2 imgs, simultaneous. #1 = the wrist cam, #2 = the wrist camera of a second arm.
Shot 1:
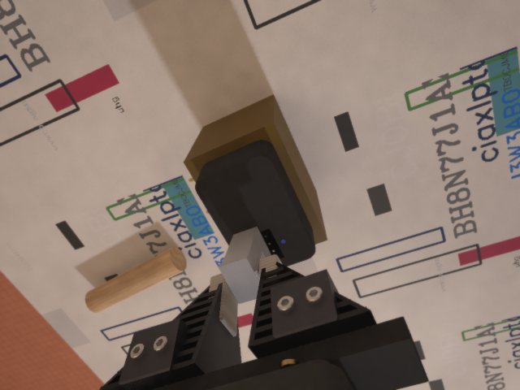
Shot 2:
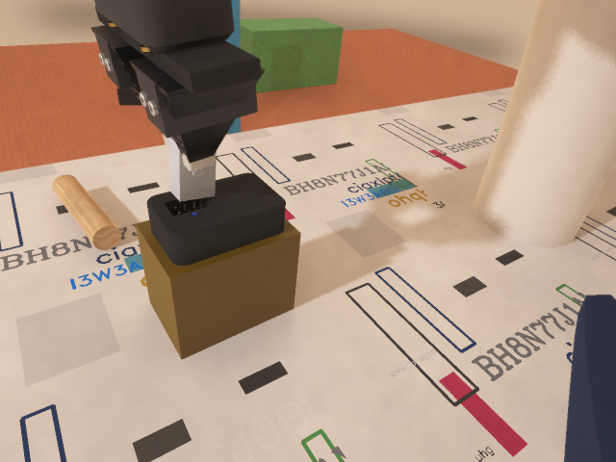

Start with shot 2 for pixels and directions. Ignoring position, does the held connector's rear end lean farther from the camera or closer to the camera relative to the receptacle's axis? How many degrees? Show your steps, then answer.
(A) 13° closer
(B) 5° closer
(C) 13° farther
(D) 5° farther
If it were straight, the held connector would be seen about 59° from end-on
It's seen about 64° from end-on
Its rear end leans 64 - 59 = 5° farther from the camera, so its tip points closer to the camera
Answer: D

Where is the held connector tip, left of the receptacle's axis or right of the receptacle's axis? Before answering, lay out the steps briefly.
Tip at (192, 194), receptacle at (186, 204)
Gap along the axis ≈ 2.2 mm
Pushed straight in, it lands at (192, 198)
Its miss has a component of 6.7 px right
Scale that way ≈ 2.41 px/mm
Offset = 6.7 / 2.41 = 2.8 mm
Answer: right

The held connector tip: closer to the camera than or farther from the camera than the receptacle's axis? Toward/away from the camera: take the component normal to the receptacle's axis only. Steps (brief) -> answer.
Shot 2: tip at (192, 194), receptacle at (186, 204)
Shot 1: tip at (253, 245), receptacle at (265, 247)
Let g be the gap along the axis, d the offset away from shot 2's camera, and s the offset to the right in shot 2
s ≈ 2.8 mm
In shot 2 it looks 4.3 mm out along the axis: 0.84 g + 0.54 d = 4.3
In shot 1 it looks -4.9 mm across the axis (right is positive): -0.99 d - 0.1 s = -4.9
Solving: g = 2.1 mm, d = 4.7 mm
Answer: farther

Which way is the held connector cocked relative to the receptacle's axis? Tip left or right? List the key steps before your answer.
Tip at (192, 194)
10 mm back along its center line: (192, 172)
If it were straight, that would be at (190, 173)
The difference has a component of 2.0 px right
At about 2.46 px/mm, that's 2.0 / 2.46 = 0.8 mm
Its rear end leans asin(0.8 / 10) = 5° that way, so its tip points left
Answer: left
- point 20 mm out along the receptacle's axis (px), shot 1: (263, 278)
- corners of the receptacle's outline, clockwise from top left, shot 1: (244, 237), (269, 228), (284, 257), (260, 265)
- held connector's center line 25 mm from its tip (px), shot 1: (242, 281)
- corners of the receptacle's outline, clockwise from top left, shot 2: (163, 202), (199, 193), (210, 206), (173, 216)
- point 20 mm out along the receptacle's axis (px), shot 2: (182, 162)
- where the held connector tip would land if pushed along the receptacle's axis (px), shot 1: (253, 242)

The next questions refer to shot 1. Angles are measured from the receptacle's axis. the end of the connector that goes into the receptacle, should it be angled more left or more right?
left

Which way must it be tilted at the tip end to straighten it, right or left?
left
